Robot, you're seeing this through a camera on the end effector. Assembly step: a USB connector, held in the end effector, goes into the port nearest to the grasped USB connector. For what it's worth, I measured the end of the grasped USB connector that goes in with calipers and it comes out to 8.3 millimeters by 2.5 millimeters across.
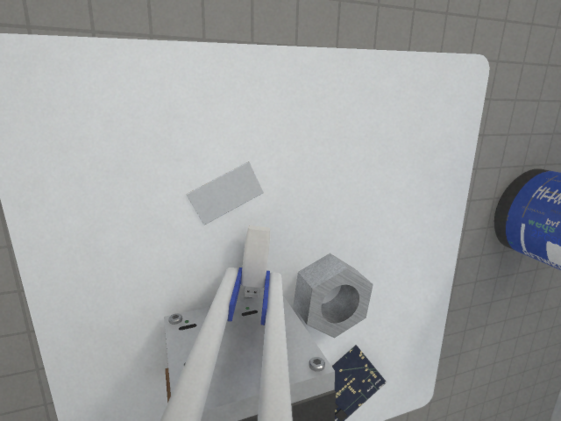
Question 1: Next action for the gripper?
Tilt the USB connector's rear end 8 degrees to the left and 2 degrees toward the viewer, pivoting on its tip. Roll it 20 degrees anticlockwise, as seen from its rear end. Shift the USB connector 0.13 cm to the left and 0.53 cm toward the viewer. Then slide it straight in.
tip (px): (251, 296)
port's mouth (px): (249, 313)
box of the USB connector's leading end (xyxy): [243, 294, 259, 298]
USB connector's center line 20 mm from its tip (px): (255, 261)
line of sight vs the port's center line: 55 degrees
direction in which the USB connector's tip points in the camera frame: [-0.12, 0.96, 0.27]
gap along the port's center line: 0.65 cm
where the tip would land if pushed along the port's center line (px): (251, 306)
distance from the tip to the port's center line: 0.55 cm
